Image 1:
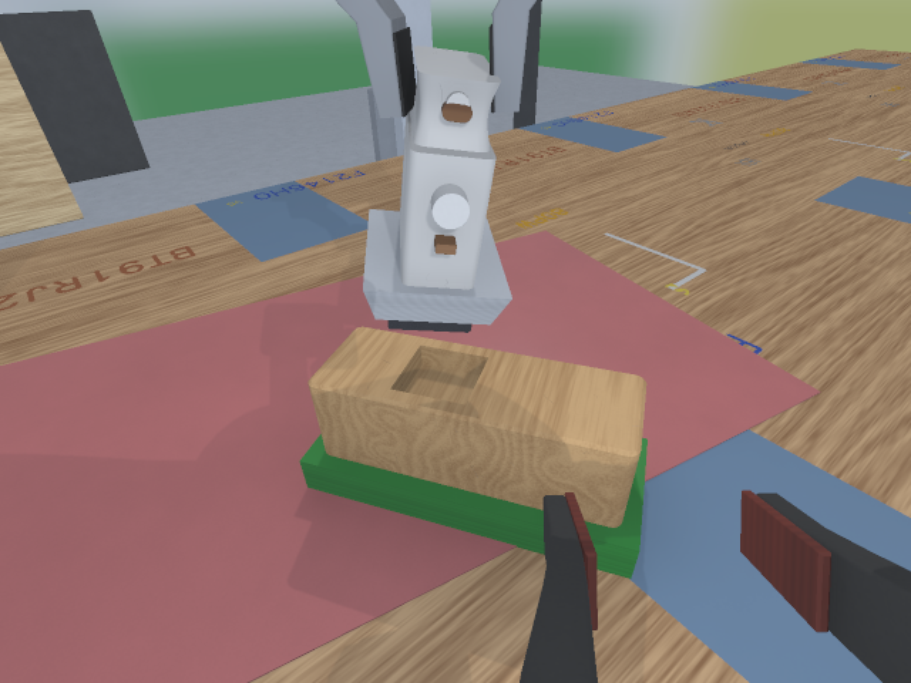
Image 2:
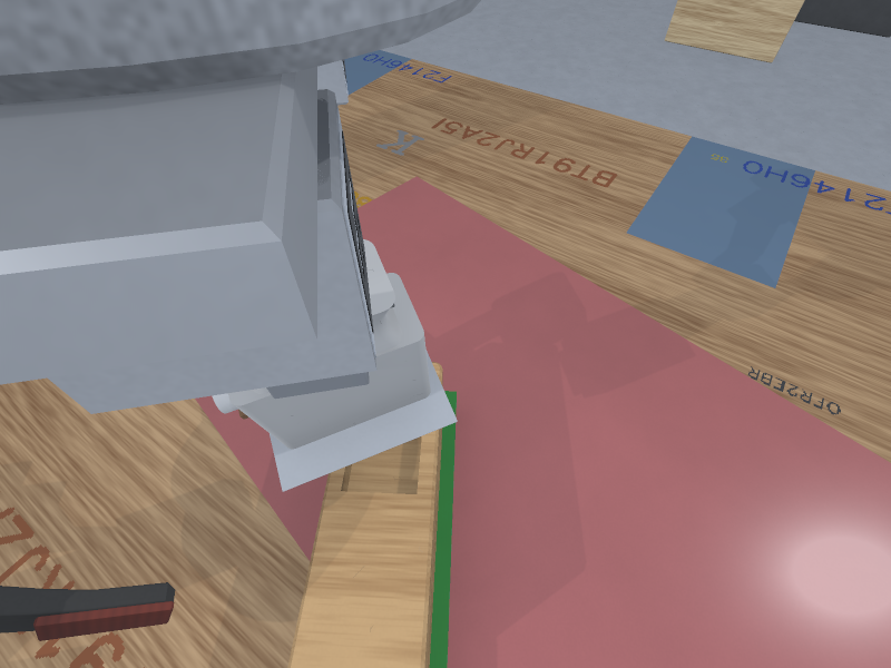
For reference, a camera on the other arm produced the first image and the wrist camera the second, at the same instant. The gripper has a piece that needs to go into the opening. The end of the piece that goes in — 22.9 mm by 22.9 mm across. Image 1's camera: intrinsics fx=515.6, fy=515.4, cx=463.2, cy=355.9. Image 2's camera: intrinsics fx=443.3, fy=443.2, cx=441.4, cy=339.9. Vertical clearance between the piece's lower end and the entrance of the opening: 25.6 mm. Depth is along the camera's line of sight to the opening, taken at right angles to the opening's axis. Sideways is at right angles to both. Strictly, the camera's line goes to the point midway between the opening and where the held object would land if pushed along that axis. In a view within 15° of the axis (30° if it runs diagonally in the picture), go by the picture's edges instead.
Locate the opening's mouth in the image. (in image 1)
(441, 372)

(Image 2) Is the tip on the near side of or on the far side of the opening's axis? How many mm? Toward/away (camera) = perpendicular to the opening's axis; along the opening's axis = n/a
far side, 3.0 mm

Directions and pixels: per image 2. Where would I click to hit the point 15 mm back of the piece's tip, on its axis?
(355, 397)

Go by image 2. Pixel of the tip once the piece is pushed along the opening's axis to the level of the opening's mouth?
(376, 450)

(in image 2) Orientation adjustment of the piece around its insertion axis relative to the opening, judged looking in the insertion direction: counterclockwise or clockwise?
clockwise

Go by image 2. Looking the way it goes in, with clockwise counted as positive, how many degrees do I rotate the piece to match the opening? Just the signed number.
+25

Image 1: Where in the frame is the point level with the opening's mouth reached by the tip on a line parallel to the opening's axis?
(432, 376)

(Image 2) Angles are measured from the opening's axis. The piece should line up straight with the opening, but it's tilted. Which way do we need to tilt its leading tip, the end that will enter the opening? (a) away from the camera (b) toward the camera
b

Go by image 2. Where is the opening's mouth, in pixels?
(383, 456)

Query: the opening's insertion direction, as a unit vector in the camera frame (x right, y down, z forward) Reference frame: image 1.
[0.02, 0.80, 0.59]

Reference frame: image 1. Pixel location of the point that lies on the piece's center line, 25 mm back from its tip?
(435, 230)

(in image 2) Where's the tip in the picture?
(364, 415)

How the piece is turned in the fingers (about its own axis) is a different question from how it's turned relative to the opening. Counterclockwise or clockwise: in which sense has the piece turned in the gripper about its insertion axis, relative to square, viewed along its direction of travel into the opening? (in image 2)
Counterclockwise

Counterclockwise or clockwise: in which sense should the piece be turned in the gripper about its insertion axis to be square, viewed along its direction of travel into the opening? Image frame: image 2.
Clockwise

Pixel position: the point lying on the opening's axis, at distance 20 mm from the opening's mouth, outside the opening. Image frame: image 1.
(438, 320)

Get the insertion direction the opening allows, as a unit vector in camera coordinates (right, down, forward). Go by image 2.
[0.02, 0.61, 0.80]

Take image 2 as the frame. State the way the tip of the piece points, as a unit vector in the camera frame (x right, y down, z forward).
[0.02, 0.47, 0.88]

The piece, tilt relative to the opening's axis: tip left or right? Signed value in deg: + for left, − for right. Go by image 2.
-3

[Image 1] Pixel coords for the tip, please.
(427, 308)

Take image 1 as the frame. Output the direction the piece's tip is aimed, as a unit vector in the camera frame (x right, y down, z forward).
[-0.13, 0.77, 0.63]

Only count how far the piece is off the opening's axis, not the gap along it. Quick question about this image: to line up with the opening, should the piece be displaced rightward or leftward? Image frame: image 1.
It should be displaced rightward.

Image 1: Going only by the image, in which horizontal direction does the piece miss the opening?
Leftward

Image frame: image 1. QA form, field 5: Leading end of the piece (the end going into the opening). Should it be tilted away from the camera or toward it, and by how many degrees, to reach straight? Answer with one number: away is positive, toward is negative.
-3°

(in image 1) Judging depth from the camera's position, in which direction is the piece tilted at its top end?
Toward the camera's position
